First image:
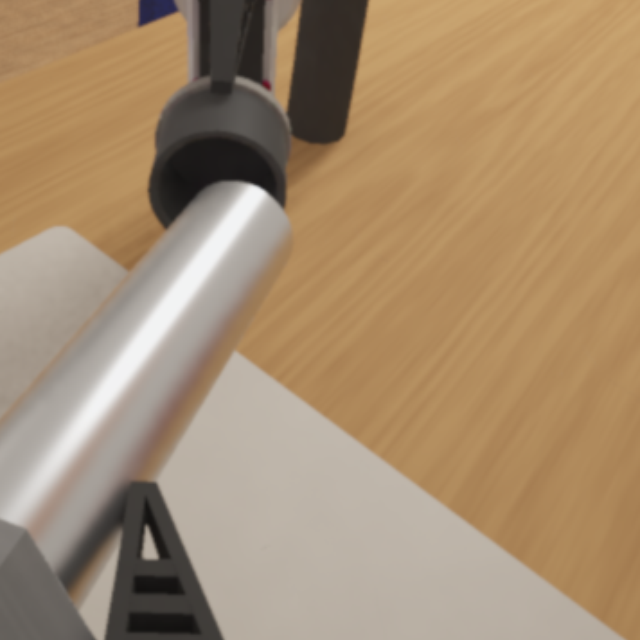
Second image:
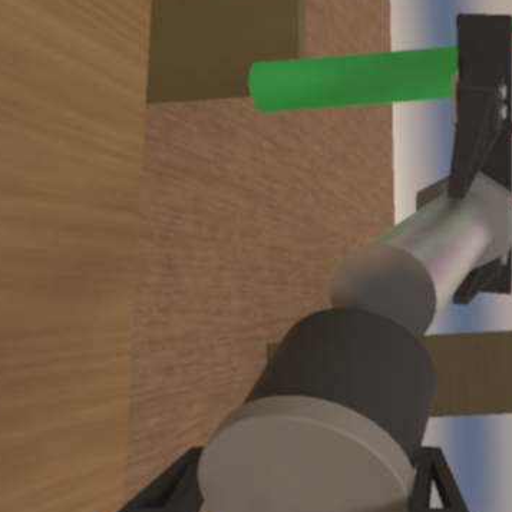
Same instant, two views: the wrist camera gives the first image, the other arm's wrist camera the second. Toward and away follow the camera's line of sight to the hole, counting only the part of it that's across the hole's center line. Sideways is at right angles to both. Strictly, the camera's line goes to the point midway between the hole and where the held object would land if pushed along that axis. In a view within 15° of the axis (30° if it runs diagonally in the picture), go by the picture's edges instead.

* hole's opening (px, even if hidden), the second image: [357, 374]
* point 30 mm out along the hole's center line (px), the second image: [395, 286]
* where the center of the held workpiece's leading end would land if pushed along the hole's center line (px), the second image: [359, 351]
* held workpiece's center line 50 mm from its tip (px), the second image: [435, 248]

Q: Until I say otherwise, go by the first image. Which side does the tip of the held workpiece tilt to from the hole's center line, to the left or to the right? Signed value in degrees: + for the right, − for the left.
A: 19
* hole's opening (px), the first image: [217, 192]

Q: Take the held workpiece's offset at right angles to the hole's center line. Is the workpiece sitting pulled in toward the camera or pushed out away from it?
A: Pulled in toward the camera, 1 mm.

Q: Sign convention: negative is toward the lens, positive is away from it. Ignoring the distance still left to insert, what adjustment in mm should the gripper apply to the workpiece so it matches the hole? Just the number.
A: 1
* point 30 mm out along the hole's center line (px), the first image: [208, 269]
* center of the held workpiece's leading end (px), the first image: [239, 231]
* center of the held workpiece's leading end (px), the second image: [383, 298]
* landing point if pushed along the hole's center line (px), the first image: [242, 190]
